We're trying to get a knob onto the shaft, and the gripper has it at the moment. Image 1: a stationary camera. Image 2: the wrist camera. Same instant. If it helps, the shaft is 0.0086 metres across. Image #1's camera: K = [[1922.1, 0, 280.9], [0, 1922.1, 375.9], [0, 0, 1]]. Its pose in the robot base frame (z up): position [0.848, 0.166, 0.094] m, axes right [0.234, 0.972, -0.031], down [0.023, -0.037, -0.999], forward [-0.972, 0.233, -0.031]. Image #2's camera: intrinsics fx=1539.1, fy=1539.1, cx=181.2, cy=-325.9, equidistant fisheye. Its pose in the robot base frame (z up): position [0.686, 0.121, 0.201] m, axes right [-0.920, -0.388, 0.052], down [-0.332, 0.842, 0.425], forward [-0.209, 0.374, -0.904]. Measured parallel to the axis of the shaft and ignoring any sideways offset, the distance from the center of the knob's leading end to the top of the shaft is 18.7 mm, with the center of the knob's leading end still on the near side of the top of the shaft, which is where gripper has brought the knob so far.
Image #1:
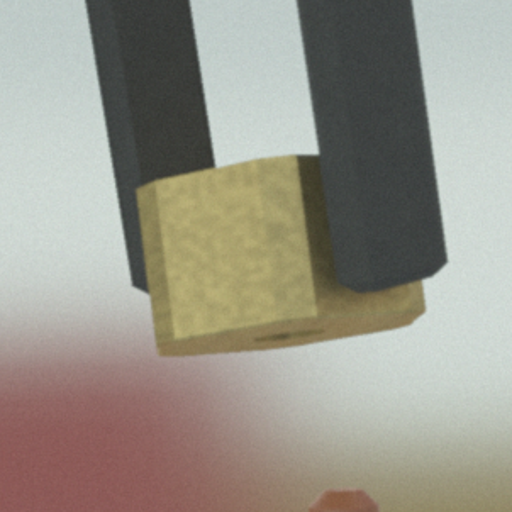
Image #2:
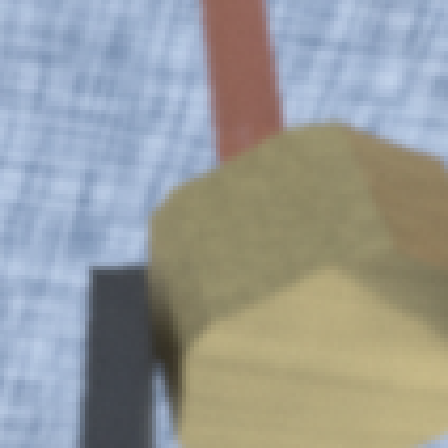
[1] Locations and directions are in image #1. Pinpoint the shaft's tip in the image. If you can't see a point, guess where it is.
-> [343, 489]
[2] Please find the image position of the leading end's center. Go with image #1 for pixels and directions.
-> [289, 335]
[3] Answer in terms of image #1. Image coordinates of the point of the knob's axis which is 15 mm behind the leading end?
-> [273, 212]
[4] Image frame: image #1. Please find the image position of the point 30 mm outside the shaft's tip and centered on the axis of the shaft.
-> [335, 240]
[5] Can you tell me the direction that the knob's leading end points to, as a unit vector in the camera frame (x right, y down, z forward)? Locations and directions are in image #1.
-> [0.13, 0.99, -0.07]
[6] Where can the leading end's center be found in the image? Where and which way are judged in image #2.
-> [299, 246]
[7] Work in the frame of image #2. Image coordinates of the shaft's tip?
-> [253, 161]
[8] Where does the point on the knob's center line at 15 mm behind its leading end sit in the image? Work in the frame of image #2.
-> [338, 352]
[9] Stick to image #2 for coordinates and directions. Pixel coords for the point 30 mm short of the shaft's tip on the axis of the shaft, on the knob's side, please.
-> [280, 364]
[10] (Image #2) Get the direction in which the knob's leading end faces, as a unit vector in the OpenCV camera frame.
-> [-0.19, -0.40, 0.90]
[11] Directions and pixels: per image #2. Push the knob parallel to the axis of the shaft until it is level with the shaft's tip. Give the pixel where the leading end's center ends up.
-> [280, 125]
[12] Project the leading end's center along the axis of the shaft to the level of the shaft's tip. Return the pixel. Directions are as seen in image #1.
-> [293, 491]
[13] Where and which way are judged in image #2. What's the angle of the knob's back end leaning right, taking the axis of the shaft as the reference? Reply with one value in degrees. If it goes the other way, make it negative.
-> 8
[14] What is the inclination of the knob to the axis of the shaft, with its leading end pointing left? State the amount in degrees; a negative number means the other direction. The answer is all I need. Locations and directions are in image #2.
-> 8
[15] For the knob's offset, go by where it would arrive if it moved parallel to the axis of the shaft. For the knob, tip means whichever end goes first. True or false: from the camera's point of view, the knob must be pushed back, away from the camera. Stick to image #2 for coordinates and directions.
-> True
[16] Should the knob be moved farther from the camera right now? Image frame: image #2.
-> Yes
